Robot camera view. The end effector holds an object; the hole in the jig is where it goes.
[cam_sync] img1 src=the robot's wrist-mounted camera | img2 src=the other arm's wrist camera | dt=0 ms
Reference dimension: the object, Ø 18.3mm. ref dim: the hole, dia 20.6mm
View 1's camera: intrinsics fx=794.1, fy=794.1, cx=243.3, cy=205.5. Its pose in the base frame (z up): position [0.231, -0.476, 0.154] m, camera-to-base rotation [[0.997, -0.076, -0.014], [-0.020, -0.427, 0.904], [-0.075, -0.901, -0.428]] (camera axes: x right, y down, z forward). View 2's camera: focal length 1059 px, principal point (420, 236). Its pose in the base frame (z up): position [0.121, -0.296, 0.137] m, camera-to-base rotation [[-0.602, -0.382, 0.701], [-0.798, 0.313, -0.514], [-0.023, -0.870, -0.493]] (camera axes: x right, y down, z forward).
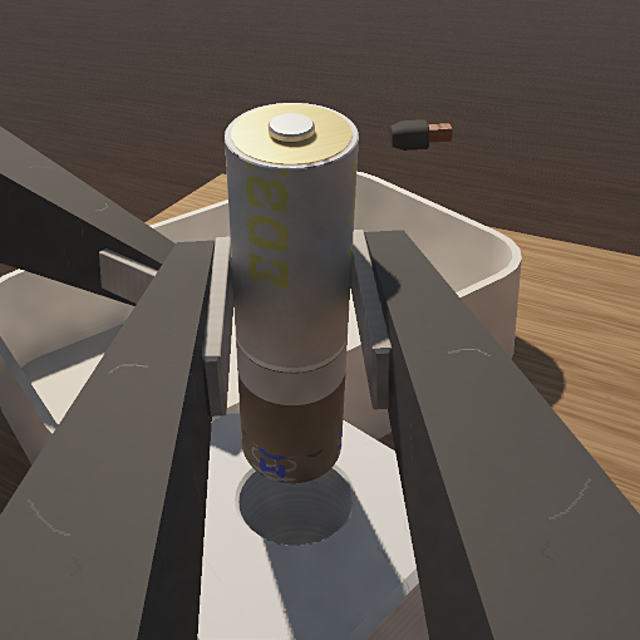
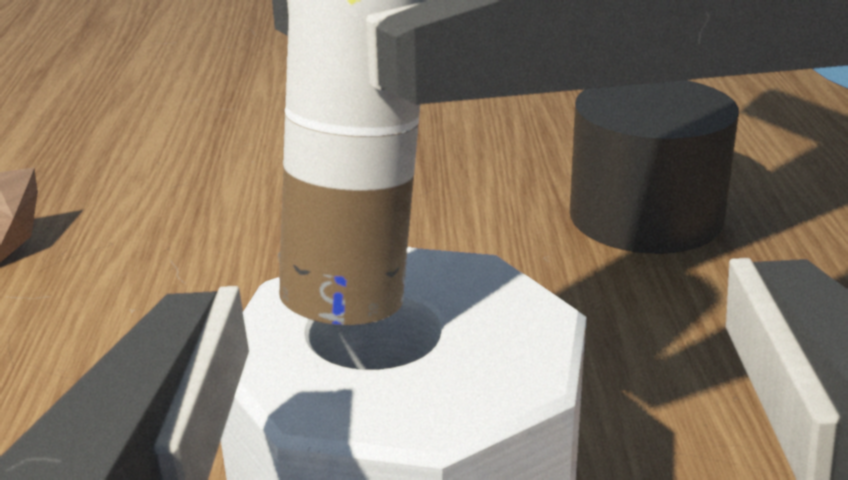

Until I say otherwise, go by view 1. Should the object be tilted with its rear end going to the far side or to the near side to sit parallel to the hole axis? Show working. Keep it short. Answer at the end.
Leading end at (291, 442)
50 mm back along its center line: (291, 220)
If it were straight, that would be at (275, 194)
The difference has a component of 23.1 px to the near side
At about 2.85 px/mm, that's 23.1 / 2.85 = 8.1 mm
Its rear end leans asin(8.1 / 50) = 9° that way, so its leading end points to the far side
Answer: far side
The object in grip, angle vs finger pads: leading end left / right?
left
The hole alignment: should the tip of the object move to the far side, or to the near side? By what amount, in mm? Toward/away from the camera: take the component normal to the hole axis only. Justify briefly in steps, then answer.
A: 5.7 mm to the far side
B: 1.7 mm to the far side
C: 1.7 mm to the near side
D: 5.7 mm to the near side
View 1: leading end at (291, 442), hole at (295, 496)
View 2: leading end at (341, 298), hole at (375, 327)
Let g be the gap along the axis, d the offset away from view 1's camera, and s the offset to the right in view 1
s ≈ 0.0 mm
In view 1 it looks 9.3 mm out along the axis: 0.7 g + 0.71 d = 9.3
In view 2 it looks 4.6 mm out along the axis: 0.83 g - 0.29 d + 0.48 s = 4.6
Solving: g = 7.5 mm, d = 5.7 mm
Answer: D
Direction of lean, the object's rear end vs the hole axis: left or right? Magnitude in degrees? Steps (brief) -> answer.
Leading end at (291, 442)
50 mm back along its center line: (291, 220)
If it were straight, that would be at (275, 194)
The difference has a component of 13.5 px right
At about 6.6 px/mm, that's 13.5 / 6.6 = 2.0 mm
Its rear end leans asin(2.0 / 50) = 2° that way, so its leading end points left
Answer: 2° right
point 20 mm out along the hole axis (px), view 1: (289, 408)
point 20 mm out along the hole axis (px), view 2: (368, 212)
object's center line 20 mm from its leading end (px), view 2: (349, 169)
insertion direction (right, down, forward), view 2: [0.02, 0.87, 0.49]
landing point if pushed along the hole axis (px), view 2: (344, 340)
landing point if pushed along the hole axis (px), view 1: (293, 473)
